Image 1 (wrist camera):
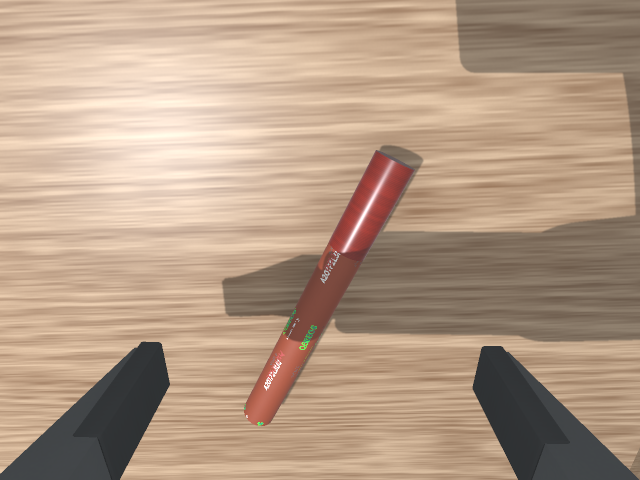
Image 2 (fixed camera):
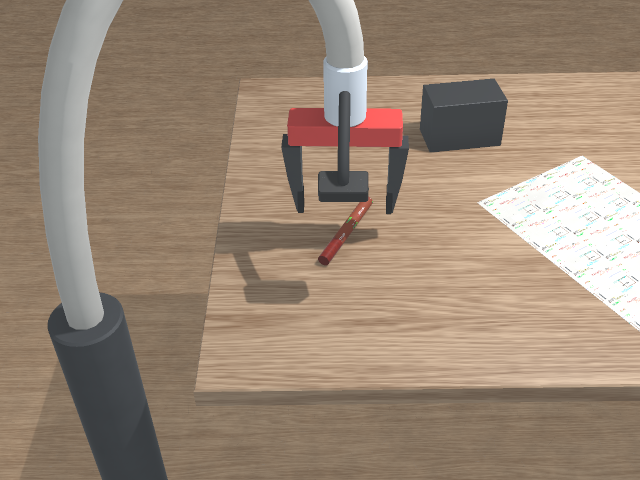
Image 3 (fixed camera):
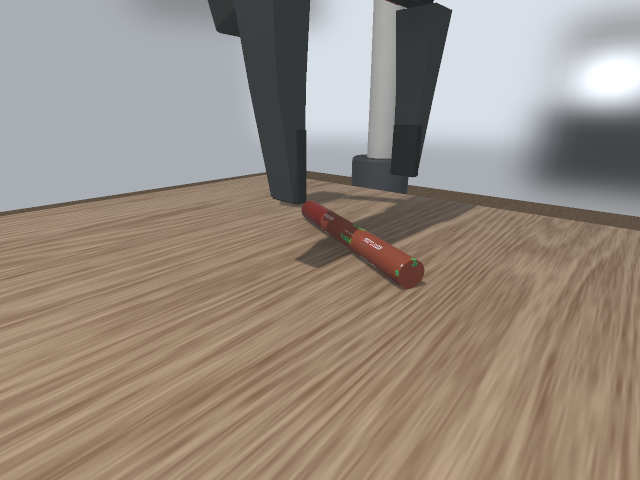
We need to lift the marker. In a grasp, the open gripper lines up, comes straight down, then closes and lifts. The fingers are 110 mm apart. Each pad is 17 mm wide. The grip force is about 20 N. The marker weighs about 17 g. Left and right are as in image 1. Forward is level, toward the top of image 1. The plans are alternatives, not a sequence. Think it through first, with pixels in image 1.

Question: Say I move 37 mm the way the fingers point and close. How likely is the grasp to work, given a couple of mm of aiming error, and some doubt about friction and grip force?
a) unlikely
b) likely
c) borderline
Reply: Open fingertips: (200, 305) and (443, 308)
Their height above the table: 4 mm
Way in: clear.
The fingers overlap it by 12 mm from their tips.
Width at the pads: 24 mm
Once gripped, the pads press on it head-on.
Weight: about 17 g
Center of mass: (316, 305), 4 mm horizontally from the middle of where it's gripped
The pads can hold that.
Answer: b

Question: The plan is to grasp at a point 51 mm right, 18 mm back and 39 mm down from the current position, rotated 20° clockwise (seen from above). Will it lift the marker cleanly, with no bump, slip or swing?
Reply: Open fingertips: (320, 301) and (527, 369)
Their height above the table: 2 mm
Way in: a finger hits the marker at (305, 334).
Answer: No.
